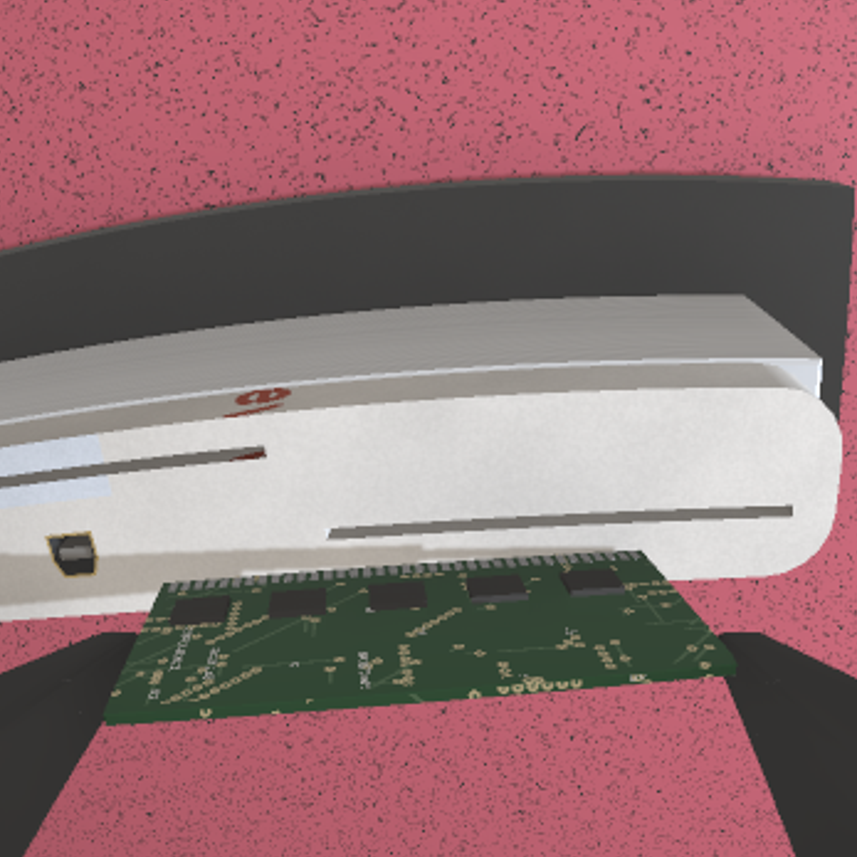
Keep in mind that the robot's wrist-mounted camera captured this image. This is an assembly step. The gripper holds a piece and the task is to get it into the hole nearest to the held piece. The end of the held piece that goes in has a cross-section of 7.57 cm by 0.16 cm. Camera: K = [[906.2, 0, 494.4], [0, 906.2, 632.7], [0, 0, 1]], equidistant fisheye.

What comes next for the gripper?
Swing the piece's tail end 8° left and 8° to the far side, pivoting on its leading end. Roll it 3° counterclockwise, as seen from its tail end. Move the piece 24.8 mm right and 4.9 mm to the near side. Then push it straight in.
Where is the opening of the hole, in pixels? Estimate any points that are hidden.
[562, 520]
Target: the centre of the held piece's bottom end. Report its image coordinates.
[404, 569]
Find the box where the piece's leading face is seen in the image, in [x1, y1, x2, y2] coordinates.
[173, 550, 630, 591]
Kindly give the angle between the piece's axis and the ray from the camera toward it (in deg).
21°
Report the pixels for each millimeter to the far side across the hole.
5.7
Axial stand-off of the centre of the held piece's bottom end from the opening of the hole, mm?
7.2 mm
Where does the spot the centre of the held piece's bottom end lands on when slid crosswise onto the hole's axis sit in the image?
[566, 540]
